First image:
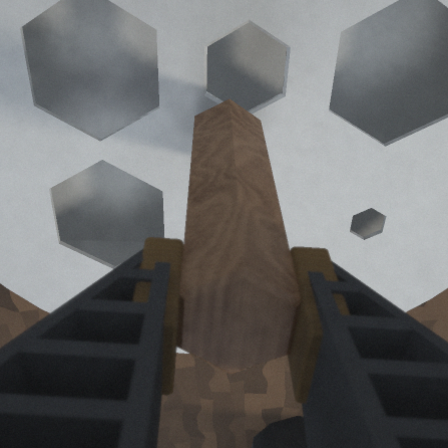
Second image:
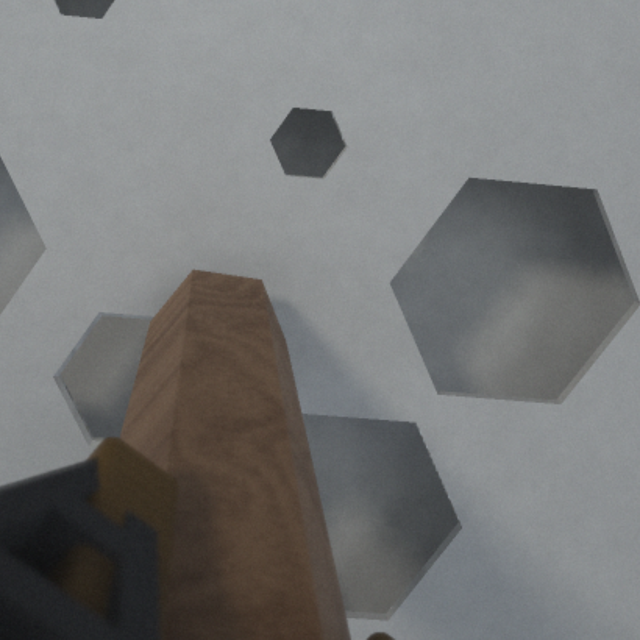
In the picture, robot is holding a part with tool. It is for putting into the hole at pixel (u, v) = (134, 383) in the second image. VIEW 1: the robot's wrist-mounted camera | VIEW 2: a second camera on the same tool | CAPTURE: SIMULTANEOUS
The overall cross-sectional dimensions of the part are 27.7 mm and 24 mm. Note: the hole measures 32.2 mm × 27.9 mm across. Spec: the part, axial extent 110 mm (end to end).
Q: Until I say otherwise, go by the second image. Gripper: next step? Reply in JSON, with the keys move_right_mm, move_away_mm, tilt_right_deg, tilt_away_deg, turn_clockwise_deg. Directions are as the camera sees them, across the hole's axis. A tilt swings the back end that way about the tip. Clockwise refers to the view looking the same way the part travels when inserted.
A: {"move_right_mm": -16.8, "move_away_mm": 14.5, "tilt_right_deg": 2, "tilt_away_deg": -2, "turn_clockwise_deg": -3}
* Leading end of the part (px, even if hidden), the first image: [225, 135]
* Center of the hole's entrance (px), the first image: [245, 71]
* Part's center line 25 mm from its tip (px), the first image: [227, 161]
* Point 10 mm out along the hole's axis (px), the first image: [246, 80]
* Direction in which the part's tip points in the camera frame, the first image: [0.03, -0.56, 0.83]
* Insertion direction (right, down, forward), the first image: [0.04, -0.60, 0.80]
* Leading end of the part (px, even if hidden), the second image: [218, 329]
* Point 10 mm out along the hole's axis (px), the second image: [131, 401]
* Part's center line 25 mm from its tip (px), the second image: [217, 376]
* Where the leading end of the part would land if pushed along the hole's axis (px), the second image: [217, 320]
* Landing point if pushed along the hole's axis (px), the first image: [225, 128]
